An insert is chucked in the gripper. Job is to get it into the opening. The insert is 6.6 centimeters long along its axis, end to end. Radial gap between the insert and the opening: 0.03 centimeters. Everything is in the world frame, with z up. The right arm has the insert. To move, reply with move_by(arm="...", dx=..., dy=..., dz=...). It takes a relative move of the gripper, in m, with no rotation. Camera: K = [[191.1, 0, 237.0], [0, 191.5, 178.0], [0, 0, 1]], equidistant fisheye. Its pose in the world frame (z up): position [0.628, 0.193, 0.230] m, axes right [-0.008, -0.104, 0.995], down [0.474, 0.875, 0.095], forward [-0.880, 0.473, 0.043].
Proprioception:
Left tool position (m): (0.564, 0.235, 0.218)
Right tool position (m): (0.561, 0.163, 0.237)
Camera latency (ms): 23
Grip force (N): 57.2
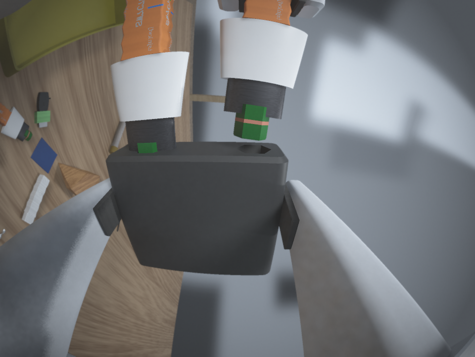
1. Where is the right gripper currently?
(0.561, 0.163, 0.237)
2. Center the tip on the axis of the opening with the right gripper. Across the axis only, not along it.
move_by(arm="right", dx=0.002, dy=0.000, dz=0.001)
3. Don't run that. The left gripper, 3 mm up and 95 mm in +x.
move_by(arm="left", dx=0.095, dy=0.000, dz=0.003)
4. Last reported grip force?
57.2 N
